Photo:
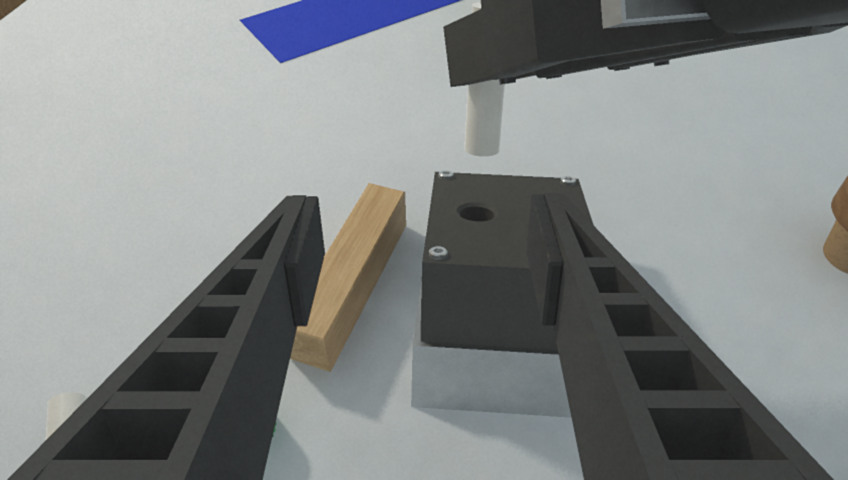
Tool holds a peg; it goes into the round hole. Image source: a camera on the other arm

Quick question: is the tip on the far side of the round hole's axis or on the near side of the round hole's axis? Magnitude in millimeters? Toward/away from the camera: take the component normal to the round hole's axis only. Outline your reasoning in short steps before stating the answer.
Tip at [481, 149], round hole at [477, 211]
Gap along the axis ≈ 27.4 mm
Pushed straight in, it lands at [477, 211]
Its miss has a component of 0.1 px to the near side
Scale that way ≈ 1.11 px/mm
Offset = 0.1 / 1.11 = 0.1 mm
Answer: 0.1 mm to the near side
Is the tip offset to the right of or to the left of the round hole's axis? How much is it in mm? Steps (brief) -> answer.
Tip at [481, 149], round hole at [477, 211]
Gap along the axis ≈ 27.4 mm
Pushed straight in, it lands at [477, 211]
Its miss has a component of 0.4 px right
Scale that way ≈ 2.42 px/mm
Offset = 0.4 / 2.42 = 0.2 mm
Answer: 0.2 mm right
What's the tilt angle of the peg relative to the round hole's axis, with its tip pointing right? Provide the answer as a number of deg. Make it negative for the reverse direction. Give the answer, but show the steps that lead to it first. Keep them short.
Tip at [481, 149]
20 mm back along its center line: [485, 100]
If it were straight, that would be at [485, 100]
The difference has a component of 0.1 px left
At about 2.66 px/mm, that's 0.1 / 2.66 = 0.0 mm
Its tail end leans asin(0.0 / 20) = 0° that way
Answer: 0
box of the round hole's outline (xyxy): [459, 203, 494, 219]
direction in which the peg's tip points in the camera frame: [-0.02, 0.86, 0.50]
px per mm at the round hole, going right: 2.4
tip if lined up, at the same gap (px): [481, 149]
